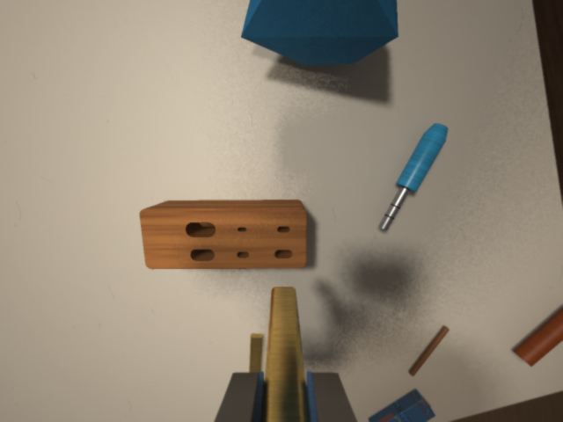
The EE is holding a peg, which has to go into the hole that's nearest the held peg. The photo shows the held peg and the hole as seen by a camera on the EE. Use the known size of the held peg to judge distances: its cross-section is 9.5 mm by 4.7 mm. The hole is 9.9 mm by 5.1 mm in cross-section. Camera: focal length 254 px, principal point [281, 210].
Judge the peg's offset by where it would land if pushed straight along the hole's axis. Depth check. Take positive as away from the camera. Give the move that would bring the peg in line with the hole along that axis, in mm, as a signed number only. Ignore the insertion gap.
+3
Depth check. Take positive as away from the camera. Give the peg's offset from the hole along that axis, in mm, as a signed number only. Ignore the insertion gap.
-3
